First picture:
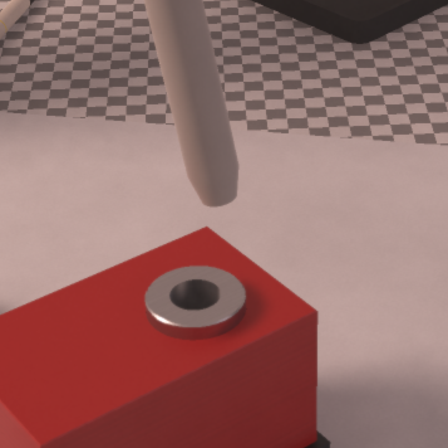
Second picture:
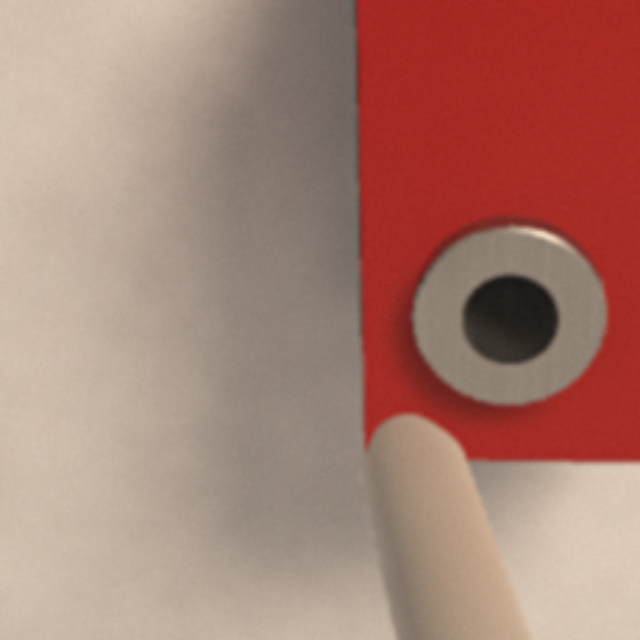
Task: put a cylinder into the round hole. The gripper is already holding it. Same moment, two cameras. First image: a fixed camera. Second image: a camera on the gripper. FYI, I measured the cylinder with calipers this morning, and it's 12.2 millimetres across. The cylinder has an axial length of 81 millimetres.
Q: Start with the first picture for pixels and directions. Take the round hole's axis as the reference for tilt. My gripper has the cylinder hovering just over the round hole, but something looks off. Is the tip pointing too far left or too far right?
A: Too far right.

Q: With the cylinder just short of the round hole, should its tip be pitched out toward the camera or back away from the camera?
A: Back away from the camera

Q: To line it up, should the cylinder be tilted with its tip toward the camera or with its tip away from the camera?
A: Tilt it 3.8° with its tip away from the camera.

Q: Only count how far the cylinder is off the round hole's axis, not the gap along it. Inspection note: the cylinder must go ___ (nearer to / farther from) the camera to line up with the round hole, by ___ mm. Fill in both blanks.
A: Farther from, 10.8 mm
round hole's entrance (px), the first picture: (195, 294)
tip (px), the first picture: (219, 197)
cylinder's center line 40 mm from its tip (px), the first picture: (182, 38)
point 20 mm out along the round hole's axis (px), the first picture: (191, 230)
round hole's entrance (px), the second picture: (510, 320)
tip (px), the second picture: (406, 448)
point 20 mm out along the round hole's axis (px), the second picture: (514, 387)
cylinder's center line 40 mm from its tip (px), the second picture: (454, 610)
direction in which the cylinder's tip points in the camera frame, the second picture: [-0.18, -0.46, 0.87]
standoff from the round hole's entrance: 36.1 mm
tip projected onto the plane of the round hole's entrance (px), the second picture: (413, 319)
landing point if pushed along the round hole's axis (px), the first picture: (224, 318)
